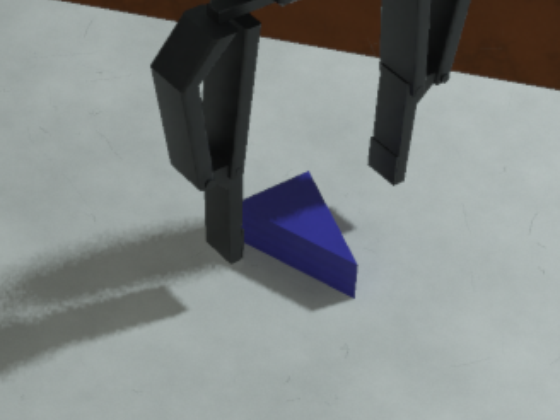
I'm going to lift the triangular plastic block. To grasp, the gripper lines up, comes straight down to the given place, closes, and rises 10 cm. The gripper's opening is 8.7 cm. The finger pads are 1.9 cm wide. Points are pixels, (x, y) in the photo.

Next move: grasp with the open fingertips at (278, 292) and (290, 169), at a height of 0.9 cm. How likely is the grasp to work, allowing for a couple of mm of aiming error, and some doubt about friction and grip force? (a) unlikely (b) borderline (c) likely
b
